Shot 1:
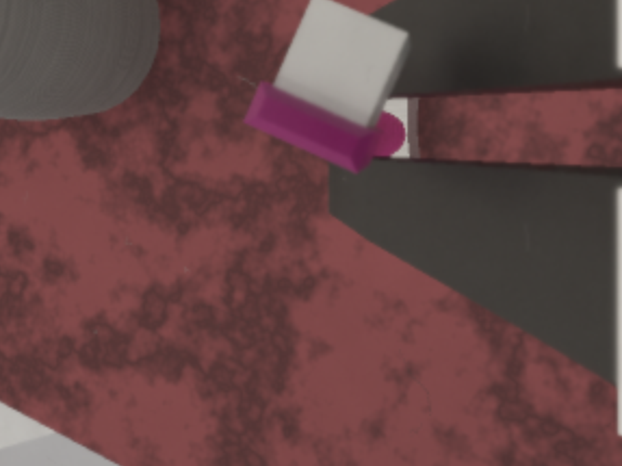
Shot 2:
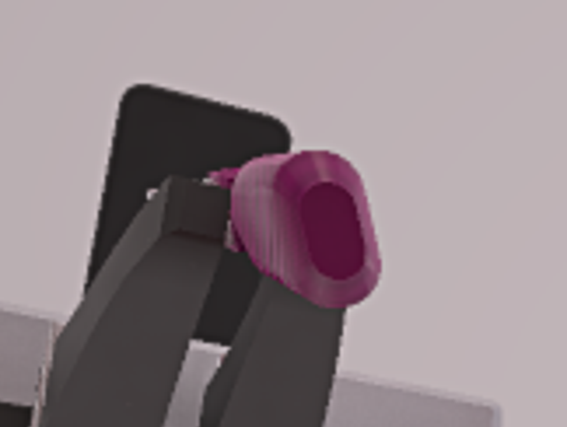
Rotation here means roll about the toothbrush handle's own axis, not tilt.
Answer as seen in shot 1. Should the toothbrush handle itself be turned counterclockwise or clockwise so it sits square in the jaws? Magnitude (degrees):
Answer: 24 degrees counterclockwise
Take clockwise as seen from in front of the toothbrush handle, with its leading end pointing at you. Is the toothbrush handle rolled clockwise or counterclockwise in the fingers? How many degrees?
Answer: 24 degrees counterclockwise
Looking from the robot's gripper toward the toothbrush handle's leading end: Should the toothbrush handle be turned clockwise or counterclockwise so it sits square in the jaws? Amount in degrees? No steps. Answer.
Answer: 24 degrees counterclockwise
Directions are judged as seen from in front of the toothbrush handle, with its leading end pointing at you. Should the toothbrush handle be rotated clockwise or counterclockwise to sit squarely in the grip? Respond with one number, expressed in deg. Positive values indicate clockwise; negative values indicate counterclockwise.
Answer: +24
